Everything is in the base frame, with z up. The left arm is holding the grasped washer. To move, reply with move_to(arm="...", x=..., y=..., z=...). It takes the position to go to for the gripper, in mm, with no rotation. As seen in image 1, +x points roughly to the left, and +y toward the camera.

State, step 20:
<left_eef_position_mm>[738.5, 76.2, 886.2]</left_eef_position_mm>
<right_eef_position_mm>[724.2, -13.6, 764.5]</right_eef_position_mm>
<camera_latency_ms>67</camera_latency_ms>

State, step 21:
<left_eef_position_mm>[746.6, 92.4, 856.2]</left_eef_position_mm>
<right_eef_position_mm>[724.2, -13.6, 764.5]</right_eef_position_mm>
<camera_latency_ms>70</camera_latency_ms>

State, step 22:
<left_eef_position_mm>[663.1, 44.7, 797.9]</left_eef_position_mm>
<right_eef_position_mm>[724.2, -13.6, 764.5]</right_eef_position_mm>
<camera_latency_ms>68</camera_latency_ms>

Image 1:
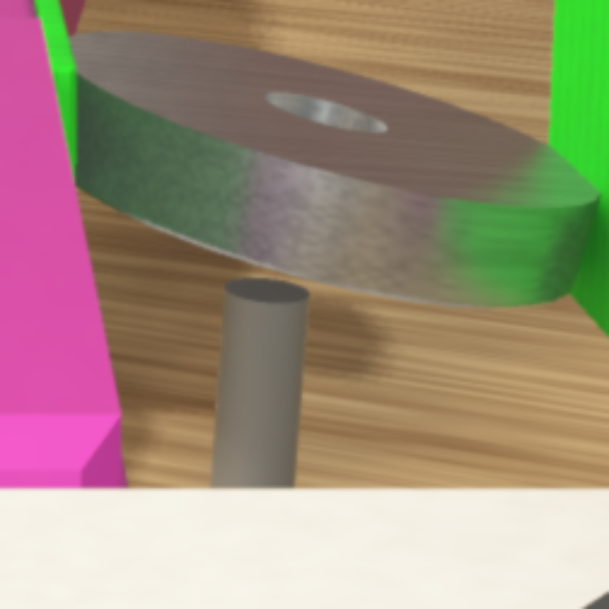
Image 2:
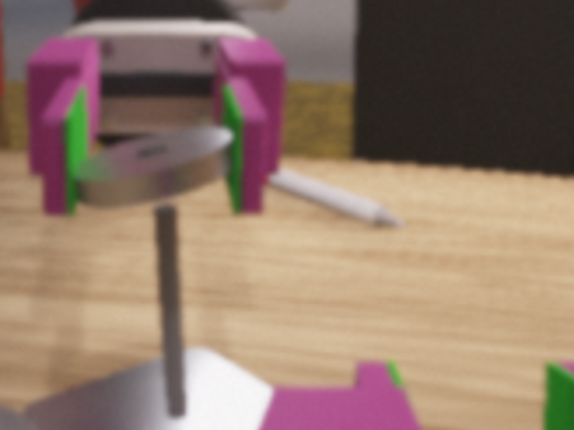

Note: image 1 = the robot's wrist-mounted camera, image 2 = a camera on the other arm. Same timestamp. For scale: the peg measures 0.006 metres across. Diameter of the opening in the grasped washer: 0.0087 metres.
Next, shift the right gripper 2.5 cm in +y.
move_to(arm="right", x=724.2, y=11.4, z=764.5)
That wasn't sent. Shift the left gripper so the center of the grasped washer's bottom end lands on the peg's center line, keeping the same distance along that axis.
move_to(arm="left", x=664.9, y=43.8, z=797.9)
